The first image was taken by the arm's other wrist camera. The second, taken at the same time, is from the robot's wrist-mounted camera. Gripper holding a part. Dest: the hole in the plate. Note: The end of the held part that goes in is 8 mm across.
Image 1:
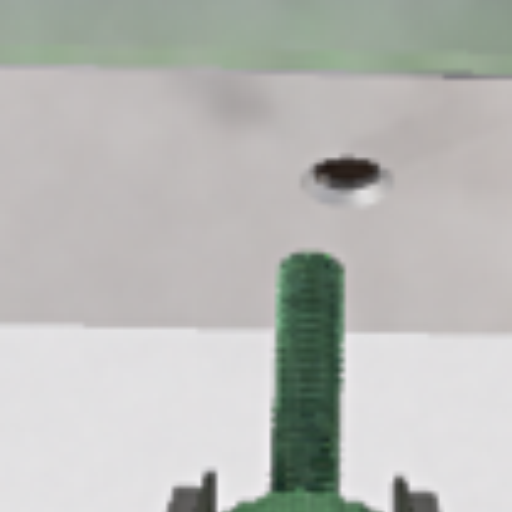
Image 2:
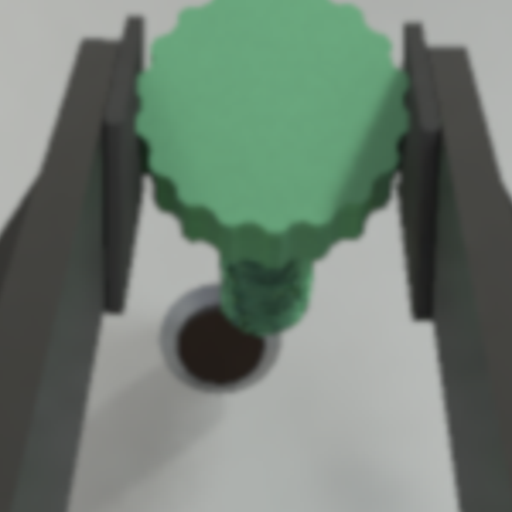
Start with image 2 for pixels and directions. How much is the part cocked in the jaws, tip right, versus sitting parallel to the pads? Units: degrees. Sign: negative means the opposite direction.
0

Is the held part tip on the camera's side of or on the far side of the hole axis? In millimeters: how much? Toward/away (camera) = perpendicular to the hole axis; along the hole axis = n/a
2 mm to the camera's side

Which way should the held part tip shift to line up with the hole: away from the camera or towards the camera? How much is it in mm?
2 mm away

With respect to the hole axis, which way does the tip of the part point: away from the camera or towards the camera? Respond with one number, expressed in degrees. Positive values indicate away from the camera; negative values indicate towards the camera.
7

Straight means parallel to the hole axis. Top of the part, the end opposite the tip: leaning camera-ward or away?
Camera-ward

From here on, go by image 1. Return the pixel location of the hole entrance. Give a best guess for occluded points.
(346, 183)

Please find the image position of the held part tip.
(311, 269)

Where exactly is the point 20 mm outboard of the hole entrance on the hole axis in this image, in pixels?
(345, 337)

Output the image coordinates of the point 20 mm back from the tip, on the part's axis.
(306, 423)

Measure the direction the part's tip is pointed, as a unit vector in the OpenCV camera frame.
[0.03, -0.90, 0.44]

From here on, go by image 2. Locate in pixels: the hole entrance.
(220, 337)

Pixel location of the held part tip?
(265, 293)

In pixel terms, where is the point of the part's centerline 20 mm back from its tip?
(268, 208)

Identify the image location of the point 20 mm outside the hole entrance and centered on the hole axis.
(218, 235)

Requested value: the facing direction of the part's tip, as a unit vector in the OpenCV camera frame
[0.00, 0.43, 0.90]

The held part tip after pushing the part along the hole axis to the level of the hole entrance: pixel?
(264, 353)

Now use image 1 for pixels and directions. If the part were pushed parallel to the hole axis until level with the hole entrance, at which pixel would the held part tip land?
(313, 175)
